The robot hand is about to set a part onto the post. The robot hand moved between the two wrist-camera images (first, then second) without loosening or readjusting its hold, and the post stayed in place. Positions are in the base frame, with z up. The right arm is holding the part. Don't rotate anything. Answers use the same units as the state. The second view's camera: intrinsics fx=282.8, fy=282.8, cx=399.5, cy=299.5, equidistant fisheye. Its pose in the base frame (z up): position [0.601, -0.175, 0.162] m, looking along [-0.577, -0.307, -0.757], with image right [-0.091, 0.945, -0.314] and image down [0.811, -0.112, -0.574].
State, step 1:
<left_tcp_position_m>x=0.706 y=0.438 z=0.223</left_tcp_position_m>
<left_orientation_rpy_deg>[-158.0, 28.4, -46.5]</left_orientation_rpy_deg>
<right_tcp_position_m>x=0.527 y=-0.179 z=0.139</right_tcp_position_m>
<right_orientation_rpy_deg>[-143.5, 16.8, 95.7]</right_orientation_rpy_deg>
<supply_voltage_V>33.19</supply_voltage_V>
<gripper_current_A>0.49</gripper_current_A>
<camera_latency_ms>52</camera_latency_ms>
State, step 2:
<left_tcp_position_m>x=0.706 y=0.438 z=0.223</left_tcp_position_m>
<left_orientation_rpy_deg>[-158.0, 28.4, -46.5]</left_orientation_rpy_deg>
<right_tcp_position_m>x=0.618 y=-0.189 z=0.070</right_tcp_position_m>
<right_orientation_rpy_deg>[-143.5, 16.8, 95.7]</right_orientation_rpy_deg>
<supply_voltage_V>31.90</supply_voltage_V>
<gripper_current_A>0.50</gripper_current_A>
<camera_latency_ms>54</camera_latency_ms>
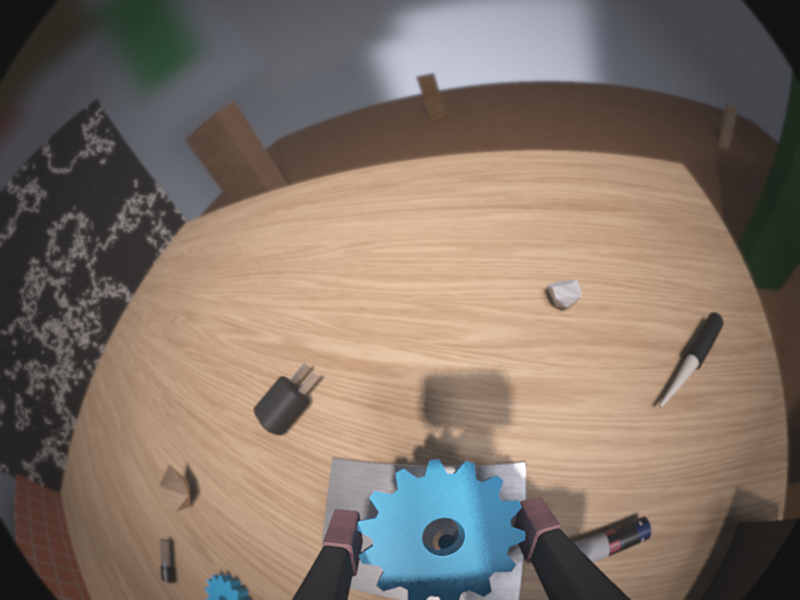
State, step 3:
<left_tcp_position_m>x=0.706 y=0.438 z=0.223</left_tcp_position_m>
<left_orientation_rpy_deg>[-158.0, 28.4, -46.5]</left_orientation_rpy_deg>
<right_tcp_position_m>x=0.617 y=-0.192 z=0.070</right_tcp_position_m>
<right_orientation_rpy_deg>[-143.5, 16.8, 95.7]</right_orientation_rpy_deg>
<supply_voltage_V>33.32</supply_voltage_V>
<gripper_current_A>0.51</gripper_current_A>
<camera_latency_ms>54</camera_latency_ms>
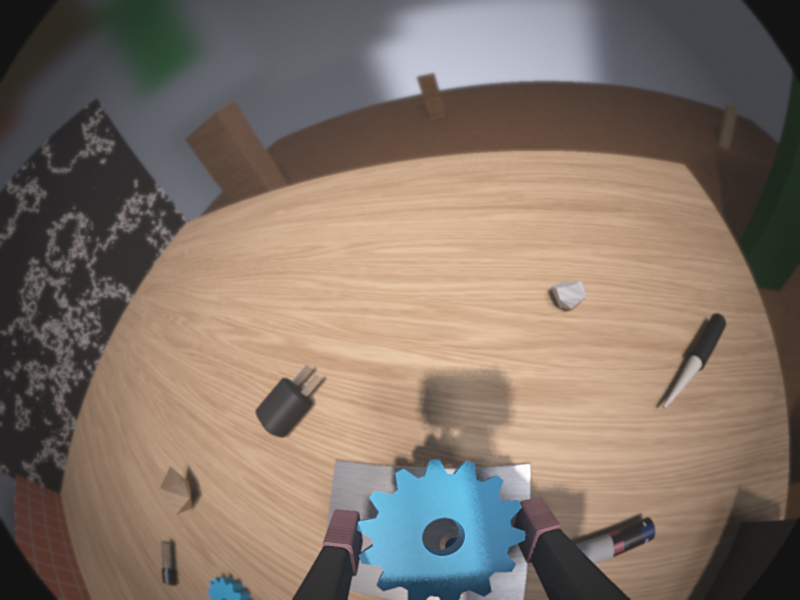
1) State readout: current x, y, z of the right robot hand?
x=0.617 y=-0.192 z=0.070
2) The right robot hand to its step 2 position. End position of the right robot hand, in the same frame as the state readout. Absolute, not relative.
x=0.618 y=-0.189 z=0.070
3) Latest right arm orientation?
[-143.5, 16.8, 95.7]
